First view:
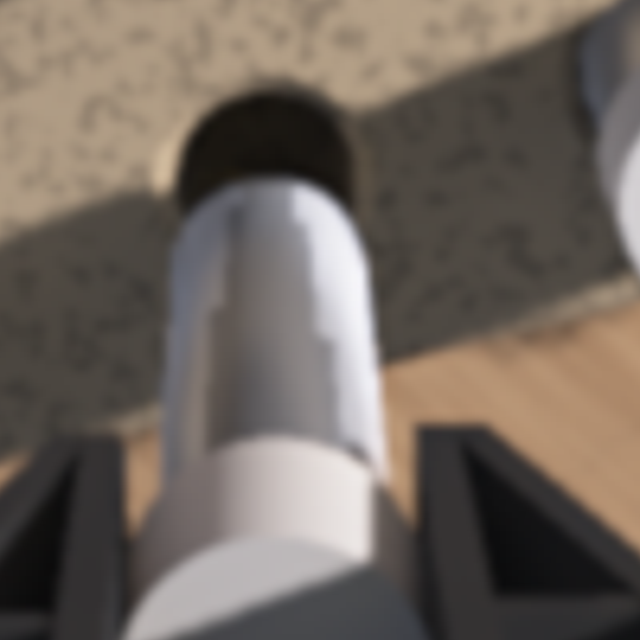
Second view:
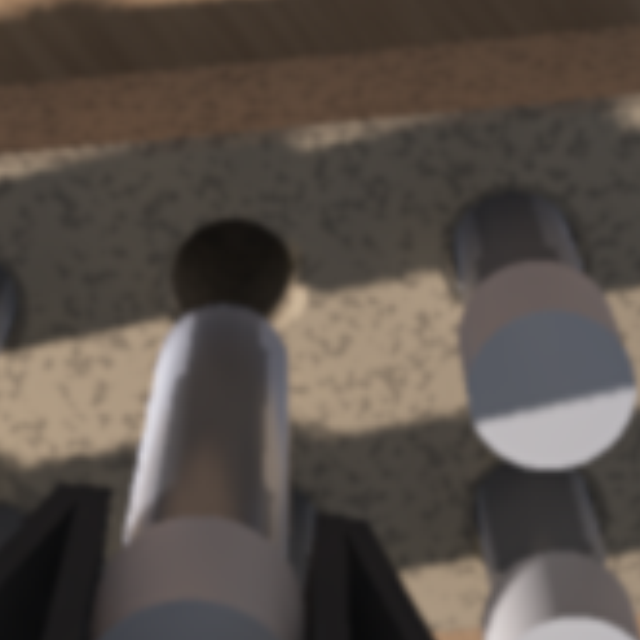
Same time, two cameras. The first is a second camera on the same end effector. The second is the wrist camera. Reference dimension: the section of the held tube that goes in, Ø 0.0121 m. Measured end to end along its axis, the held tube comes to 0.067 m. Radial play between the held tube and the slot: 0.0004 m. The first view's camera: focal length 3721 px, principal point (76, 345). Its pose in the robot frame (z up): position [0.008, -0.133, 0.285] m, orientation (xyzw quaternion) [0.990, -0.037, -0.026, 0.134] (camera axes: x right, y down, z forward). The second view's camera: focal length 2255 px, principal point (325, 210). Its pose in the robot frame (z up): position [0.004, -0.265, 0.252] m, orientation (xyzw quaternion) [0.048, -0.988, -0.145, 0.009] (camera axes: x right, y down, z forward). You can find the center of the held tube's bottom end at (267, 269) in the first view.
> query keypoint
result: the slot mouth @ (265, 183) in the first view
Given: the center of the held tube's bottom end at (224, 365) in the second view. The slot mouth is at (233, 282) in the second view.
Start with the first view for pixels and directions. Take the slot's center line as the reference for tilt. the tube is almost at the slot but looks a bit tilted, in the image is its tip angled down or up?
its tip is angled up.
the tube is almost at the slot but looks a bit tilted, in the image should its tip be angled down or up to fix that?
its tip should be angled down.
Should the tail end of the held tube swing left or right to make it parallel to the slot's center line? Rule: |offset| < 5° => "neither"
neither
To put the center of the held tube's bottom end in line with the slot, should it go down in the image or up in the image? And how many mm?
0 mm
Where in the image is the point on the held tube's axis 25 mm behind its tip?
(270, 393)
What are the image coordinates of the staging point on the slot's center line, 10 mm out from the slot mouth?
(266, 217)
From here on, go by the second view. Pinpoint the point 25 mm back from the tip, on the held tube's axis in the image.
(214, 463)
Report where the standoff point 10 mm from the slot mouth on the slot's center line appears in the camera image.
(229, 314)
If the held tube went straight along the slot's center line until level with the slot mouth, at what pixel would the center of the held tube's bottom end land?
(233, 282)
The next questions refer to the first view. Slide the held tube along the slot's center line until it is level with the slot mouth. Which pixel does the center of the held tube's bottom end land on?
(264, 183)
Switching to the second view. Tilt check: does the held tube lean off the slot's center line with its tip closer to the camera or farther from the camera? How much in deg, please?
2.1° farther
